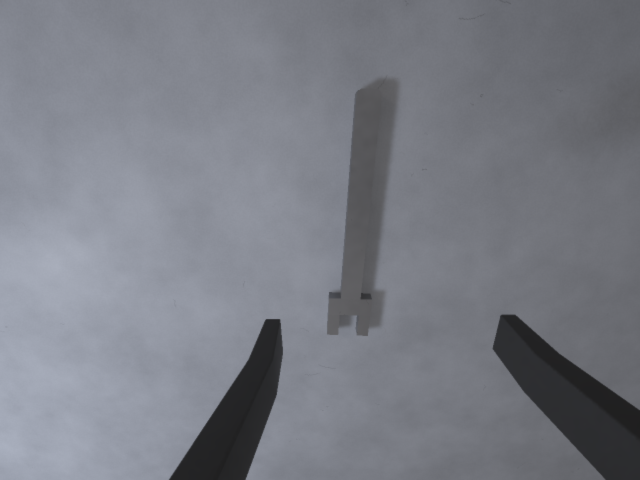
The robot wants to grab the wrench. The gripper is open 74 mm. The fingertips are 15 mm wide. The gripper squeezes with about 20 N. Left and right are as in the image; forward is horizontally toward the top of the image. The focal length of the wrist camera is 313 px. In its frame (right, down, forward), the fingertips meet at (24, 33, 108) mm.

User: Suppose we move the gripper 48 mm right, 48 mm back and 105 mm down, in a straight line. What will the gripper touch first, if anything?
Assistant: The wrench

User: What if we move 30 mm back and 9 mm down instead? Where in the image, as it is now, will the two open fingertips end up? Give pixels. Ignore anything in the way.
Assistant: (287, 380) and (469, 377)

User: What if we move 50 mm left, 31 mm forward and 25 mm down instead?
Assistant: (153, 226) and (348, 222)

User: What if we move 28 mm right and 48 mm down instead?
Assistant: (350, 270) and (503, 267)
